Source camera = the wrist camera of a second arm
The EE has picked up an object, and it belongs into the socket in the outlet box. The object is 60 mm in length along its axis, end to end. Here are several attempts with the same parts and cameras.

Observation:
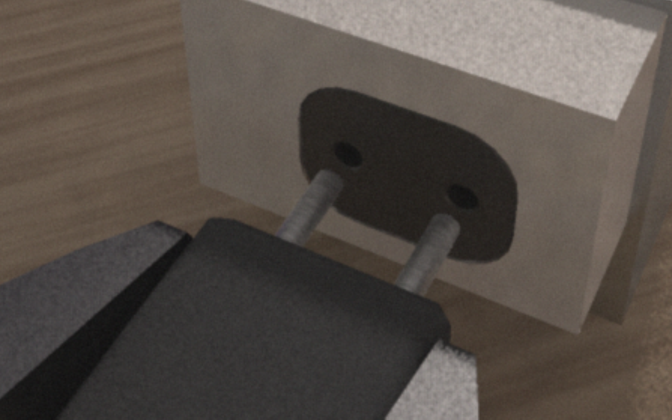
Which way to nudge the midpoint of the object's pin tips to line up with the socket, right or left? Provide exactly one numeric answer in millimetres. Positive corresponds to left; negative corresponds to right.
0.0
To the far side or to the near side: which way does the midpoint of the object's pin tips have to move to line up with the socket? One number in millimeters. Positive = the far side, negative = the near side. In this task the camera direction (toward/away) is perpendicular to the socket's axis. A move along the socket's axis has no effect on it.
0.0
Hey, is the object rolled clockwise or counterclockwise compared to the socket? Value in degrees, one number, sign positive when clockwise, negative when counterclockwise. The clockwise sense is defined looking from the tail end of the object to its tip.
0

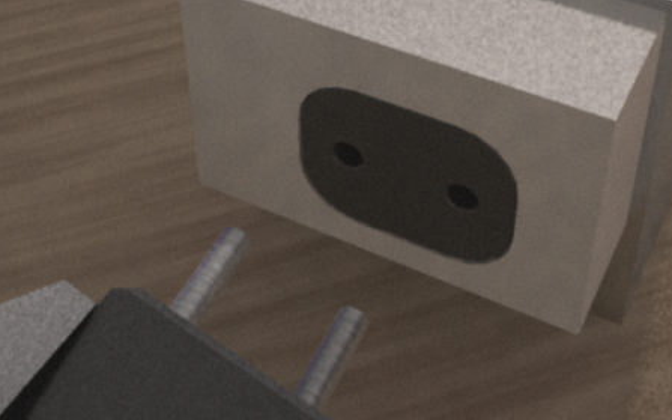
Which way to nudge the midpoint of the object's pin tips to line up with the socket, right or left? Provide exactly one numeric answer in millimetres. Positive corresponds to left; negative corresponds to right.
-5.1
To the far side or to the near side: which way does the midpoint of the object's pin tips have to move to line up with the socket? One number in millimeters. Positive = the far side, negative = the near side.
3.0
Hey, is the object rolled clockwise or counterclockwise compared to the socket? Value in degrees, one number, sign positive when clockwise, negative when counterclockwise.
22
